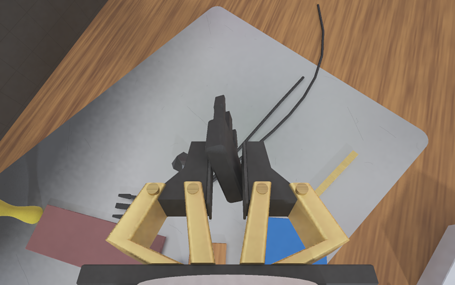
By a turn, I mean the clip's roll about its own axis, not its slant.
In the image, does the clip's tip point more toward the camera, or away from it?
away
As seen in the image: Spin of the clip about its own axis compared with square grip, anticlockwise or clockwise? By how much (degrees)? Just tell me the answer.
anticlockwise, 16.8°
